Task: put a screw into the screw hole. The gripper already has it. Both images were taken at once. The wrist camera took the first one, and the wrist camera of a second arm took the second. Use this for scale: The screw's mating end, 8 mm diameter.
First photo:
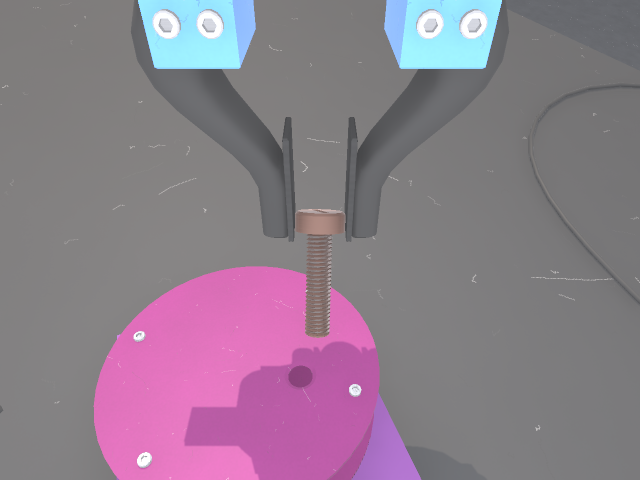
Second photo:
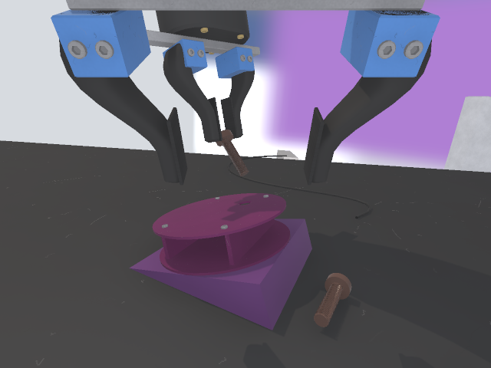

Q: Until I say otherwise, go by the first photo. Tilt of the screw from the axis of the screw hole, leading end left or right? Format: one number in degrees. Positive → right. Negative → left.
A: -3
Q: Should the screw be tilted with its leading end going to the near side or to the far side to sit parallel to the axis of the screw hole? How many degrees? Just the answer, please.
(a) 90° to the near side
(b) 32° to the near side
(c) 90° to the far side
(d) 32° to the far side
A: d
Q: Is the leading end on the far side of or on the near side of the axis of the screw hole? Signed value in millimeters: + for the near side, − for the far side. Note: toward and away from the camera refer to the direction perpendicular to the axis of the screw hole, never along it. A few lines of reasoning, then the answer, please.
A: The first photo: leading end at (317, 333), screw hole at (300, 375)
The second photo: leading end at (244, 173), screw hole at (244, 202)
Let g be the gap along the axis, d the offset away from the first photo's camera, and s the offset to the right in the first photo
s ≈ 5.9 mm
In the first photo it looks 12.1 mm out along the axis: 0.53 g + 0.85 d - 0.03 s = 12.1
In the second photo it looks 22.3 mm out along the axis: 0.97 g + 0.18 d + 0.17 s = 22.3
Solving: g = 21.8 mm, d = 0.9 mm
Answer: -0.9
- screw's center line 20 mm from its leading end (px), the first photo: (318, 271)
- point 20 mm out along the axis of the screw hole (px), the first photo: (298, 340)
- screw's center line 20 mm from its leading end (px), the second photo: (232, 153)
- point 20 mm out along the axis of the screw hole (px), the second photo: (240, 177)
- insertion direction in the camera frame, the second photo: [0.16, 0.97, 0.18]
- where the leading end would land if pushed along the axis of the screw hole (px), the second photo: (248, 200)
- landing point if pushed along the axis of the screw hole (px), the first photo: (317, 371)
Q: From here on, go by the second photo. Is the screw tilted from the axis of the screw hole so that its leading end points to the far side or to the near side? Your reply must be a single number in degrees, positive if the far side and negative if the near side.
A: -25
